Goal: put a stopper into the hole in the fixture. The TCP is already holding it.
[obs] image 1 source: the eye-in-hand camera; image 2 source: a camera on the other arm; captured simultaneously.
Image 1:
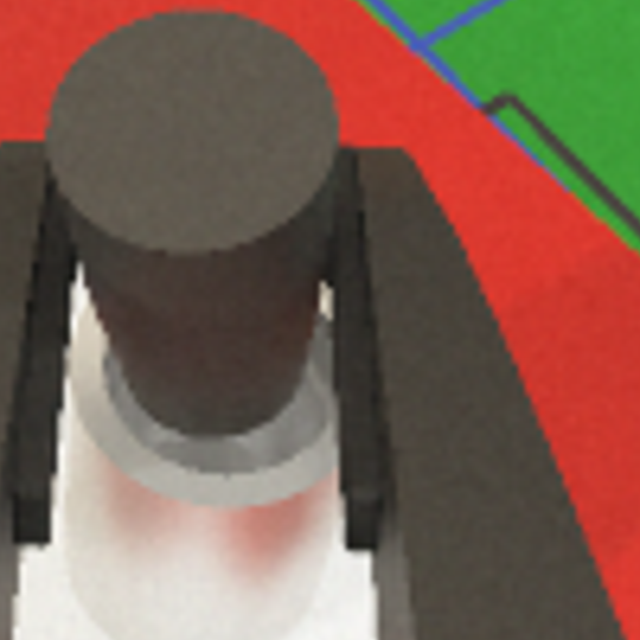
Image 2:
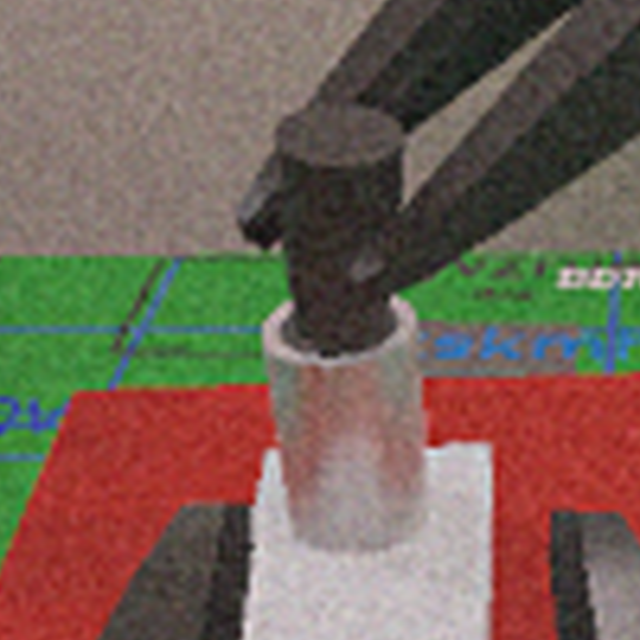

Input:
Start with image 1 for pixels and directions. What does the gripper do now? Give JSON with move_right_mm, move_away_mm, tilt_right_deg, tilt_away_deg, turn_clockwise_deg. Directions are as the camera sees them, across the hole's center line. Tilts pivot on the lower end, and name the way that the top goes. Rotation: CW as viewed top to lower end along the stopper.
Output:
{"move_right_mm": 0.7, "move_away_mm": -0.2, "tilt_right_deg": 6, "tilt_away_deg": 2, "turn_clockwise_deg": 0}
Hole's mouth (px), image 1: (224, 364)
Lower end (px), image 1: (214, 354)
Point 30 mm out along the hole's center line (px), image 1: (268, 86)
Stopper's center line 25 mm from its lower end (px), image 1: (193, 136)
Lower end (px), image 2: (340, 322)
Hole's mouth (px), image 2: (339, 326)
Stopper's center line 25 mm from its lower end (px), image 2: (339, 141)
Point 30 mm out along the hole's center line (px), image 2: (313, 99)
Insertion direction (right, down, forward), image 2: [0.06, 0.80, 0.60]
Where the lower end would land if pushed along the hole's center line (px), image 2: (341, 328)
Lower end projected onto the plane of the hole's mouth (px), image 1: (213, 360)
